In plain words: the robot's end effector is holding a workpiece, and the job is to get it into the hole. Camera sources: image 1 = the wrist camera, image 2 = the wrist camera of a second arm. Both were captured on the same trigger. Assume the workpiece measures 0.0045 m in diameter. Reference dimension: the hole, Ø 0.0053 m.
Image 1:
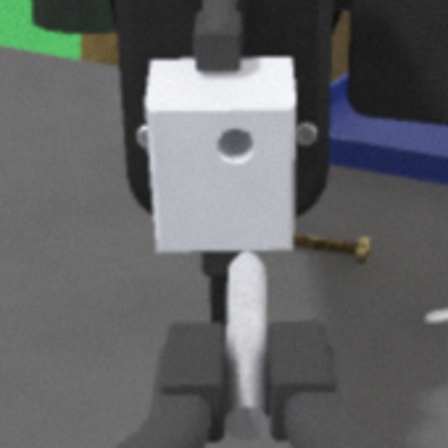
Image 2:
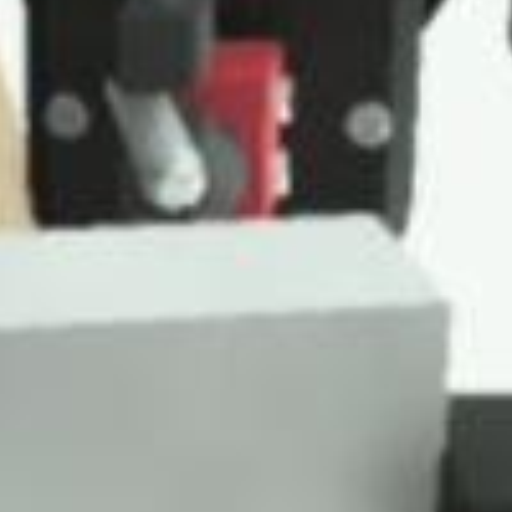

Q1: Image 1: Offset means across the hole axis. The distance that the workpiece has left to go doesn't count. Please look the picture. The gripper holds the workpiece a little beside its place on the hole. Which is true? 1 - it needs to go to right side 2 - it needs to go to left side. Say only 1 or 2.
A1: 2
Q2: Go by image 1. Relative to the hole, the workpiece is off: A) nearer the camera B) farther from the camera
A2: A
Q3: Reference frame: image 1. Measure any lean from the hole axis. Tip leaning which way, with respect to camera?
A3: Away from the camera.
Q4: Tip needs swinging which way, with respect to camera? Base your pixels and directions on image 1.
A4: Toward the camera.
